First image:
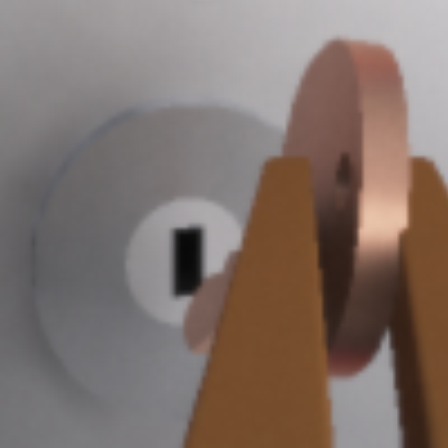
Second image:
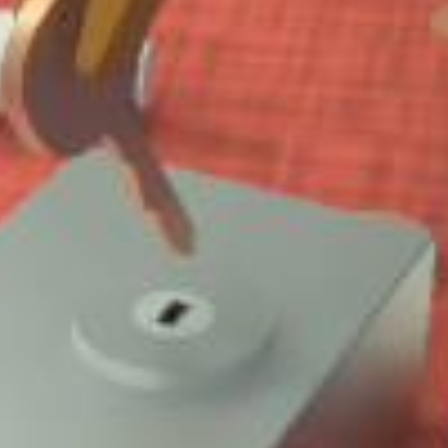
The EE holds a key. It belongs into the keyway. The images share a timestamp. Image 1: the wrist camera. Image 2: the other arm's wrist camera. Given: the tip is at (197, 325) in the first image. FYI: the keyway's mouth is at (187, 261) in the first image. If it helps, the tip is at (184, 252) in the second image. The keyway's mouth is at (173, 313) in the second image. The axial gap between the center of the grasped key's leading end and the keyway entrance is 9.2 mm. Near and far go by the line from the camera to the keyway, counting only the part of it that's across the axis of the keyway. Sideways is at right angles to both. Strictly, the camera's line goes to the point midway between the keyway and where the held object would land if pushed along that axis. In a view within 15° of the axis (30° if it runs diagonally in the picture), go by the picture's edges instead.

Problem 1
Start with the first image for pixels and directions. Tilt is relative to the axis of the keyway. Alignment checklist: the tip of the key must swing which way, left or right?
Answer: right

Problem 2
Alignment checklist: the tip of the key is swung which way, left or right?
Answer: left

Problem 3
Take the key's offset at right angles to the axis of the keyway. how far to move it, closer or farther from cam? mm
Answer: closer, 2.8 mm

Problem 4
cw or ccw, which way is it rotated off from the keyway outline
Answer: cw

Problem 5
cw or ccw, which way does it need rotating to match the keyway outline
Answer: ccw

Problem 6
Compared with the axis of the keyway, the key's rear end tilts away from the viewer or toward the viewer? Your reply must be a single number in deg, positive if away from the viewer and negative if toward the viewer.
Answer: -25
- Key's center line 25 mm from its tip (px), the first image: (268, 265)
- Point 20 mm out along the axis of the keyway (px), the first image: (213, 330)
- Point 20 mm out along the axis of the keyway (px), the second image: (175, 198)
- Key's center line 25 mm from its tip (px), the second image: (126, 152)
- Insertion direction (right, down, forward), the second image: [0.03, 0.86, 0.52]
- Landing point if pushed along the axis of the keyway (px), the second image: (183, 303)
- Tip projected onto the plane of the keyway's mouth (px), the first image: (186, 293)

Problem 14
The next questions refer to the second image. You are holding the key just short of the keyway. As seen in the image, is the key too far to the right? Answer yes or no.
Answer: Yes
